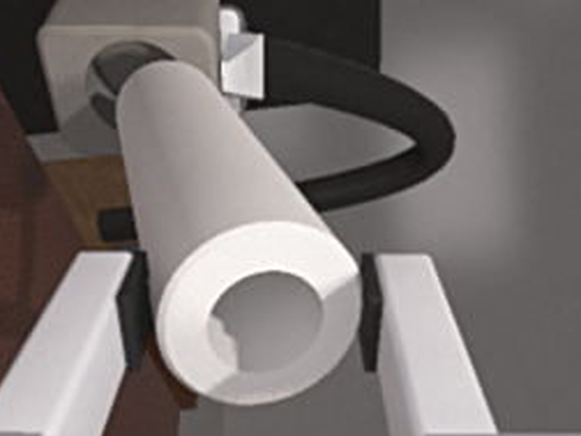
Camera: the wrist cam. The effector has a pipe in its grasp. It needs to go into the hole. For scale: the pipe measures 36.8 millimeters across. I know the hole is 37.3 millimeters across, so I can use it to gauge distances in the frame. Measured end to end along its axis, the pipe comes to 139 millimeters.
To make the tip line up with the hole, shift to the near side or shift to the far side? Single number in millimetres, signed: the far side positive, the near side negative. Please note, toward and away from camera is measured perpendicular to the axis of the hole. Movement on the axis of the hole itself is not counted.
0

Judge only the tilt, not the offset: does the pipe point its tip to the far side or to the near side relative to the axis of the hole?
Far side

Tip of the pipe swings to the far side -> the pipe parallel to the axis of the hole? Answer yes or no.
No
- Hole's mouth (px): (139, 92)
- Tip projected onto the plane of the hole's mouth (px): (173, 102)
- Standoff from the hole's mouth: 9 mm
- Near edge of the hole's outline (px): (149, 43)

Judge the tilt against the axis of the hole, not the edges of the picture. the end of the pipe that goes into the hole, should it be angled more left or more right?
right

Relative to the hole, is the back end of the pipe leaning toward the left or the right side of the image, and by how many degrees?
Toward the right side, 8 degrees
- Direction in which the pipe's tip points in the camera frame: [-0.28, -0.49, 0.82]
